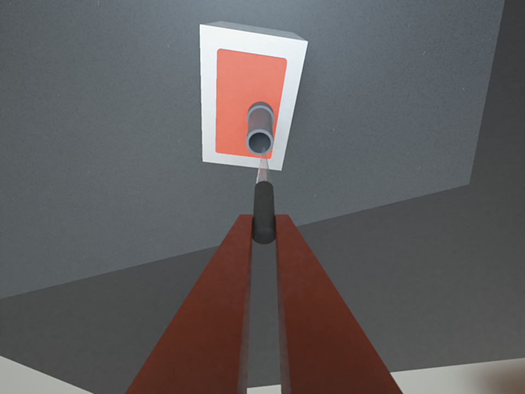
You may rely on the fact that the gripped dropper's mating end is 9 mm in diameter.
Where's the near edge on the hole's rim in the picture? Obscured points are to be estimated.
(259, 132)
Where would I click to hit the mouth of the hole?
(259, 143)
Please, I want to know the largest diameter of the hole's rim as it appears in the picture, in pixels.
22
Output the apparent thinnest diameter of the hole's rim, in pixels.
21
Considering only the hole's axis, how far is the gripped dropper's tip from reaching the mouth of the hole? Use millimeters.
8.7 mm
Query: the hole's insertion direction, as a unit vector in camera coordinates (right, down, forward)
[0.00, -0.60, 0.80]
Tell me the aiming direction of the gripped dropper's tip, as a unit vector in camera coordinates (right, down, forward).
[0.00, -0.60, 0.80]
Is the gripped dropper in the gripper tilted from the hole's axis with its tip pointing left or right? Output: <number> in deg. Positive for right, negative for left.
0
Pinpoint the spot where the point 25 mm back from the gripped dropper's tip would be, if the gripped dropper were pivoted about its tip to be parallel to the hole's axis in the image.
(263, 166)
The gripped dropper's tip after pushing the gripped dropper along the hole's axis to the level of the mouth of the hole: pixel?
(263, 143)
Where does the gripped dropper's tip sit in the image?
(263, 148)
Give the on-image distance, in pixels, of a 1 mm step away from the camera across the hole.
1.3
